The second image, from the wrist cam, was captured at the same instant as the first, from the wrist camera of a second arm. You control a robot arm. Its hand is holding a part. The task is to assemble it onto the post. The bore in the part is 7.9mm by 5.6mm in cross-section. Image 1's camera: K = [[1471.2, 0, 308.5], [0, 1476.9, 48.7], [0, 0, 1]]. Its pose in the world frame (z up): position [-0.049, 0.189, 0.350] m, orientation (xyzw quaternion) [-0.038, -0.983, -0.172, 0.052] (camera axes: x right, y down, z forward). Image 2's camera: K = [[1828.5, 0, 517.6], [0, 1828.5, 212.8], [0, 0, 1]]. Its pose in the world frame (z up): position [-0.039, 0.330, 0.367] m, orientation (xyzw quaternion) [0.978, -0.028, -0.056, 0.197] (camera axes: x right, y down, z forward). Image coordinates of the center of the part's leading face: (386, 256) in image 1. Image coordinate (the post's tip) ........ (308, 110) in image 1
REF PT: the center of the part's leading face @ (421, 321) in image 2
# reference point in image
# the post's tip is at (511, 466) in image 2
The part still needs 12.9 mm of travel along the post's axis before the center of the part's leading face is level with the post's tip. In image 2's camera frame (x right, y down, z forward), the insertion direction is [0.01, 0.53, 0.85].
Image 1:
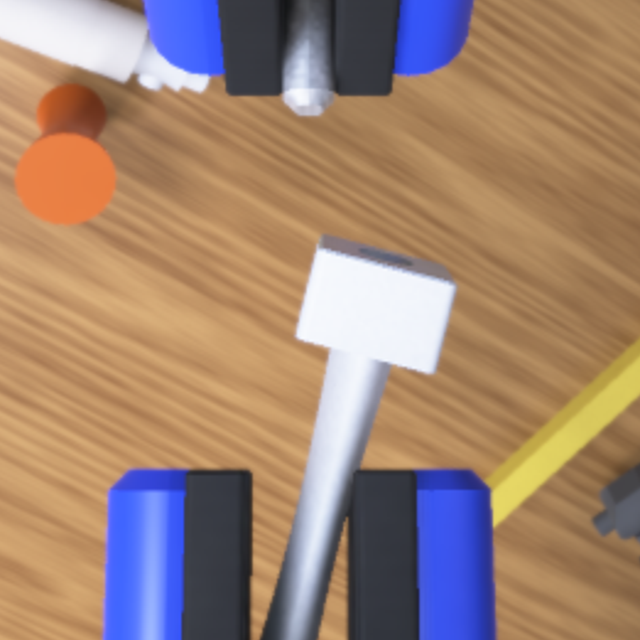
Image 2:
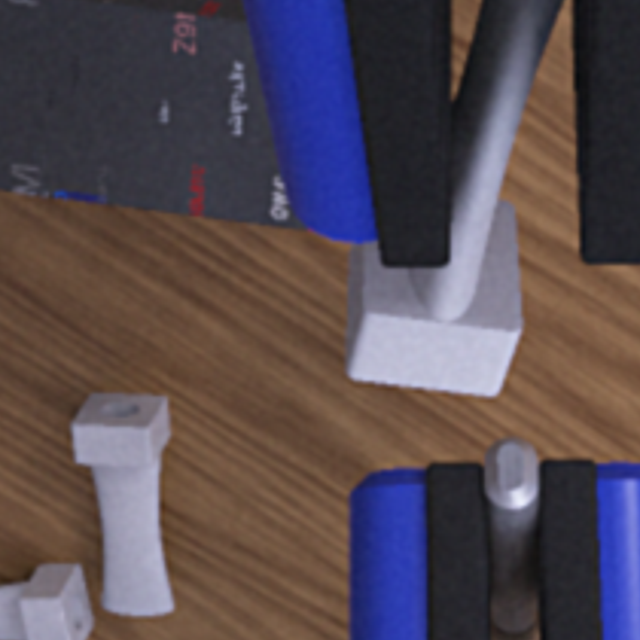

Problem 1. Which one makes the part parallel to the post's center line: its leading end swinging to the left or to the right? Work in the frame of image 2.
Right

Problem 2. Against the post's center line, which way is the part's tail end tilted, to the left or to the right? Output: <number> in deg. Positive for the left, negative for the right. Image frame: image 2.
-15

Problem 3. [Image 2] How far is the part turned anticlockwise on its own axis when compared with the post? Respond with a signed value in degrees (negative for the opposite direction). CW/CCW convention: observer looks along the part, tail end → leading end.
-1

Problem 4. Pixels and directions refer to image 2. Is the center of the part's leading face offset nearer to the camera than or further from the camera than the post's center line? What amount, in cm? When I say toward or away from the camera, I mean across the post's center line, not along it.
0.90 cm further

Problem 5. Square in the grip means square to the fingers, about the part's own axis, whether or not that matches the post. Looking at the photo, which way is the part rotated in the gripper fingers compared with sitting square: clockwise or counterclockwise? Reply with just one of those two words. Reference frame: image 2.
counterclockwise

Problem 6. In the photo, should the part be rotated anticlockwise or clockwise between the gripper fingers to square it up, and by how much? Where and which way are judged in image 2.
It should be rotated 2° clockwise between the fingers.

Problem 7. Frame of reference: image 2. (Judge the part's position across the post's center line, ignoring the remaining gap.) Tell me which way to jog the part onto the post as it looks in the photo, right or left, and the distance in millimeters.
Right, 7.3 millimeters

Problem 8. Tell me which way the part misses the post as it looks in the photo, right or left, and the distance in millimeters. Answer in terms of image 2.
Left, 7.3 millimeters

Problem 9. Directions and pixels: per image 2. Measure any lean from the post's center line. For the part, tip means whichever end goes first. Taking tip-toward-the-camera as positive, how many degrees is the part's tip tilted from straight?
13 degrees
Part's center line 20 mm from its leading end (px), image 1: (336, 453)
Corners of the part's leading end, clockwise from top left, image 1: (320, 232), (446, 265), (459, 284), (318, 247)
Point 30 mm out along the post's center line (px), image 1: (309, 432)
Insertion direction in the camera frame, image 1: [0.00, -0.96, 0.27]
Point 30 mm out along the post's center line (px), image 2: (507, 312)
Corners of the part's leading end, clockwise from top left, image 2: (348, 247), (492, 267), (499, 399), (344, 380)
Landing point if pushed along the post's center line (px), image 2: (428, 385)
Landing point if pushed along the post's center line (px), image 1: (384, 129)

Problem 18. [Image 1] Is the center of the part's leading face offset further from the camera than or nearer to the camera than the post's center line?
Further

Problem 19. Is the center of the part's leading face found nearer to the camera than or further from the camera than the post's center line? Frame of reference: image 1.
Further

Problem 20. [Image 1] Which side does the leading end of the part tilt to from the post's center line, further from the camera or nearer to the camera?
Nearer
